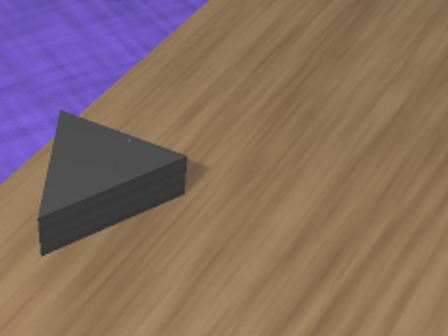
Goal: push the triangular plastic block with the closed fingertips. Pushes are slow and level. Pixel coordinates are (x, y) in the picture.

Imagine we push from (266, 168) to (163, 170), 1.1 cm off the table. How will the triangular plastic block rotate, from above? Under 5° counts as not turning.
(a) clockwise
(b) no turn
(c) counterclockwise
b
